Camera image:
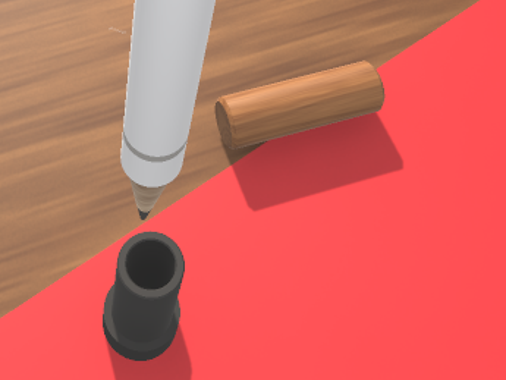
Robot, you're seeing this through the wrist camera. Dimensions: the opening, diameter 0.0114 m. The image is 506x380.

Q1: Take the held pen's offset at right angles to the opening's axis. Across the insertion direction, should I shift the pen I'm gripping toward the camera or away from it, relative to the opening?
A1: I should shift it away from the camera.
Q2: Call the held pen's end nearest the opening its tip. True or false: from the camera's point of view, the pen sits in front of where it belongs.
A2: True
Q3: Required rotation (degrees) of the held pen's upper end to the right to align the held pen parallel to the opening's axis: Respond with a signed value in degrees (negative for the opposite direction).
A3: 0
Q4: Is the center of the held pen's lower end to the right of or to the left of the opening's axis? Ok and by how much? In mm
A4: 3.4 mm left
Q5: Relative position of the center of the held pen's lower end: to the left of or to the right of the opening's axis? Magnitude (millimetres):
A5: 3.4 mm left
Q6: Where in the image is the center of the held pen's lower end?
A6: (143, 217)
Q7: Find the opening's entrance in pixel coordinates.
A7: (151, 264)
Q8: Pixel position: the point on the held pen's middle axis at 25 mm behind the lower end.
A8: (151, 157)
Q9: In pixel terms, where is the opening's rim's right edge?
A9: (175, 268)
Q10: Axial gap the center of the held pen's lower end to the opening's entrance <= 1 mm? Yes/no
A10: no
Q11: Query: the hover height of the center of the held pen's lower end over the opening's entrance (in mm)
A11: 42.4
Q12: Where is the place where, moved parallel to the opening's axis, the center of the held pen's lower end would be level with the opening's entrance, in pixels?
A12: (130, 293)
